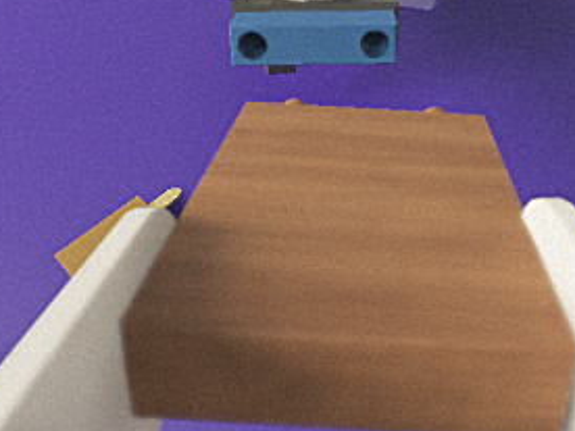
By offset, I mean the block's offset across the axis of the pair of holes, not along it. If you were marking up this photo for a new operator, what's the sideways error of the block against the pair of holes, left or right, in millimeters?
Right, 10.7 mm

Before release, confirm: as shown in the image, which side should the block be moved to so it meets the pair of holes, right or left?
Left

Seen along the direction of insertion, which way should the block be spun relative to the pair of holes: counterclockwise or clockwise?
It should be spun counterclockwise.

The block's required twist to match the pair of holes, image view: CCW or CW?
CCW

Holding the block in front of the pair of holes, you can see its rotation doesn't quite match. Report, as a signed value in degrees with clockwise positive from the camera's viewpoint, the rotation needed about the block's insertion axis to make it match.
-3 degrees

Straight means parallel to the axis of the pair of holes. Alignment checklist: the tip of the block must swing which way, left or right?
left

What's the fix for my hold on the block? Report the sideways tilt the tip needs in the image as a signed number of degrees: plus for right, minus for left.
-3°

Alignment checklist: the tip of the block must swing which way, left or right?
left

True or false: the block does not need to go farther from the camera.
True

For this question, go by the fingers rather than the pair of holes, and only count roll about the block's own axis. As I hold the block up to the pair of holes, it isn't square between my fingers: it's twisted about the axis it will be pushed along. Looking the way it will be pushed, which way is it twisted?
Clockwise

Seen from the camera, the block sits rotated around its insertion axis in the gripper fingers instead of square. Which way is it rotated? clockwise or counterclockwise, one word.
clockwise
